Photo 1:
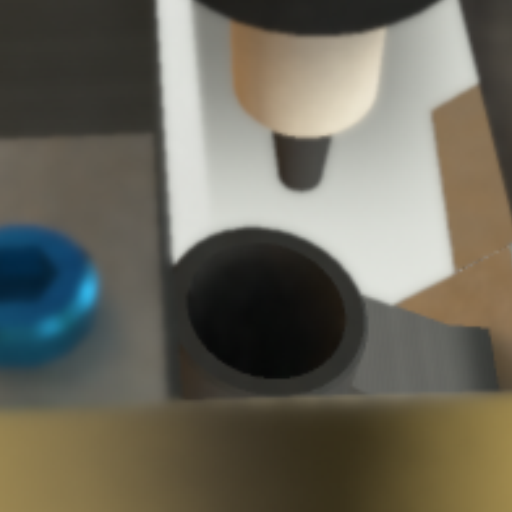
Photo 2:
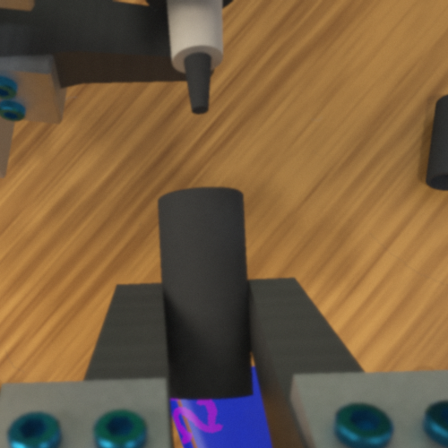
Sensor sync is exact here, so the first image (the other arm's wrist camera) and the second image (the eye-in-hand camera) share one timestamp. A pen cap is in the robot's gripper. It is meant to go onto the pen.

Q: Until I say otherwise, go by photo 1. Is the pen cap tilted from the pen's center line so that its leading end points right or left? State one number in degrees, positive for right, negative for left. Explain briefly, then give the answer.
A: Leading end at (266, 308)
10 mm back along its center line: (241, 396)
If it were straight, that would be at (263, 398)
The difference has a component of 22.1 px left
At about 16.26 px/mm, that's 22.1 / 16.26 = 1.4 mm
Its back end leans asin(1.4 / 10) = 8° that way, so its leading end points right
Final answer: 8

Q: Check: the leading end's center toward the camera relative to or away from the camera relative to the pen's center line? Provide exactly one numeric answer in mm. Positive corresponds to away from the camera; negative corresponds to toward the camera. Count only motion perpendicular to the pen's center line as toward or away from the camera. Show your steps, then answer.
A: Photo 1: leading end at (266, 308), pen at (300, 174)
Photo 2: leading end at (200, 196), pen at (200, 110)
Let g be the gap along the axis, d the offset away from photo 1's camera, and s the offset to the right in photo 1
s ≈ -1.6 mm
In photo 1 it looks 7.9 mm out along the axis: 0.61 g - 0.79 d - 0.01 s = 7.9
In photo 2 it looks 11.5 mm out along the axis: 0.89 g - 0.46 s = 11.5
Solving: g = 12.1 mm, d = -0.6 mm
Final answer: -0.6
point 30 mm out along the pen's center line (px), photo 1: (286, 455)
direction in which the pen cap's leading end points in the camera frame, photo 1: [0.05, -0.69, -0.73]
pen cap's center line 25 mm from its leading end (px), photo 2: (208, 373)
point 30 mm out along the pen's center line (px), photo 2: (210, 318)
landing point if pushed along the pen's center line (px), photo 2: (196, 116)
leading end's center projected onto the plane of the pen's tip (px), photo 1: (269, 182)

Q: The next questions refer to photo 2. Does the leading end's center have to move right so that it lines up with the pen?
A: yes
